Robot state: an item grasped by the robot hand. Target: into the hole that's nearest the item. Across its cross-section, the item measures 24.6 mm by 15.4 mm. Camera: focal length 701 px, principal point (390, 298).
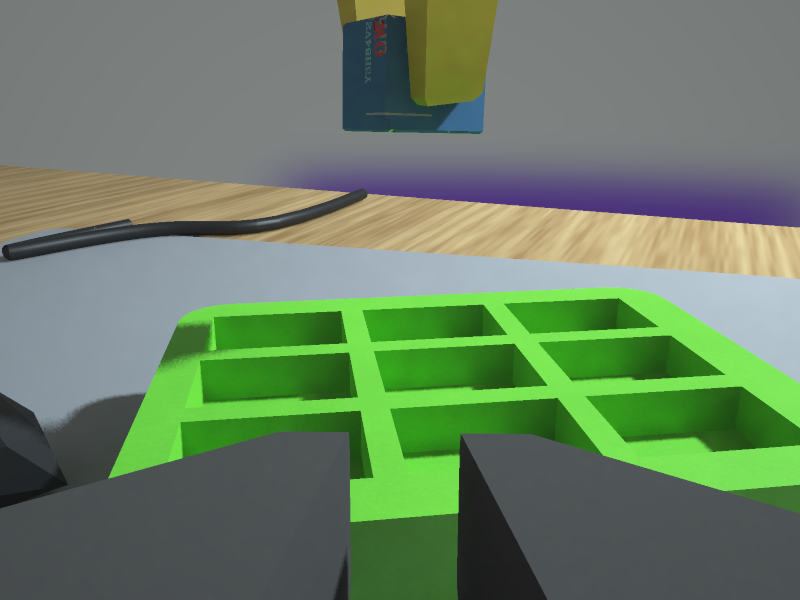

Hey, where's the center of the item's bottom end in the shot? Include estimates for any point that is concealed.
(412, 132)
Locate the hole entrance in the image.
(431, 321)
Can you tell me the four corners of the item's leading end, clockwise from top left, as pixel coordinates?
(345, 131), (436, 132), (479, 133), (385, 132)
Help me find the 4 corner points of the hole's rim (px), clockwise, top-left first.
(362, 310), (483, 304), (507, 334), (371, 342)
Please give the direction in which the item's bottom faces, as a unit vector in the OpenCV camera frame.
[-0.02, 0.97, 0.23]
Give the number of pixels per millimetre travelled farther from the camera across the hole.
1.5
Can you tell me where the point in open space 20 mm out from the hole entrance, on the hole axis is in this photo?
(432, 236)
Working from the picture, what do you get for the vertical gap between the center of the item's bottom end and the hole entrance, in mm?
42 mm
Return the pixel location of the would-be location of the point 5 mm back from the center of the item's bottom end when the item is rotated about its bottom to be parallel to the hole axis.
(413, 107)
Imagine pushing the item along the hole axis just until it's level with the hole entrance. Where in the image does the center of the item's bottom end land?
(411, 324)
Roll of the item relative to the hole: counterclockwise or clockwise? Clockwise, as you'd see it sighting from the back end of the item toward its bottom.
counterclockwise
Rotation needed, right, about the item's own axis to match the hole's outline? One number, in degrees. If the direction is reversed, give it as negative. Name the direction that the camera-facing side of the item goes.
-27.3
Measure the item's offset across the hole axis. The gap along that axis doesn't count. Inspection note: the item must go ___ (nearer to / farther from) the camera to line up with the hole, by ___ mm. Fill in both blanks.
Farther from, 2 mm
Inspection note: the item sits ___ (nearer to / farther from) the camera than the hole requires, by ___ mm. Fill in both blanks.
Nearer to, 2 mm
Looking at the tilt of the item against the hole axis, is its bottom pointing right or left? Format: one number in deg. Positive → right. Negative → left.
-1.1
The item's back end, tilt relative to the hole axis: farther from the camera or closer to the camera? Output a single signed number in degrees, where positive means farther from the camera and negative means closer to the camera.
5.0
